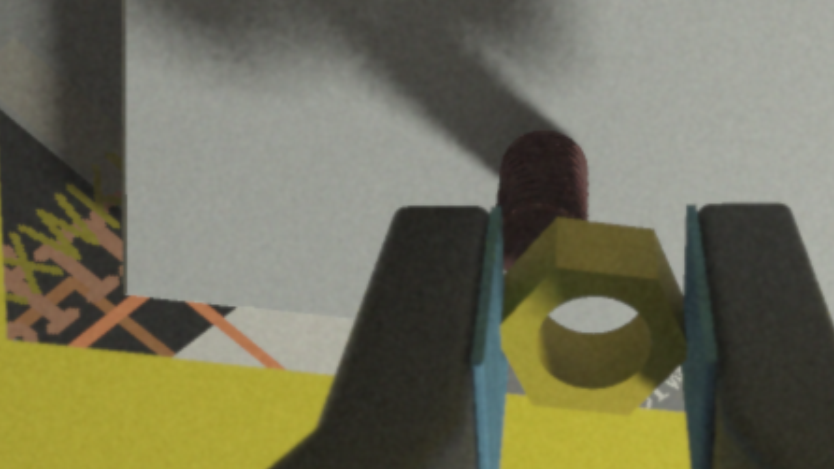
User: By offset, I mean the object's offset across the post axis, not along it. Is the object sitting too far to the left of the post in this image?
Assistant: No
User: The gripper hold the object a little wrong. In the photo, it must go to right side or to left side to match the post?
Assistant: Left side
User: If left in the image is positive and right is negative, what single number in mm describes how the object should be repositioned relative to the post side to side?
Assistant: +5 mm
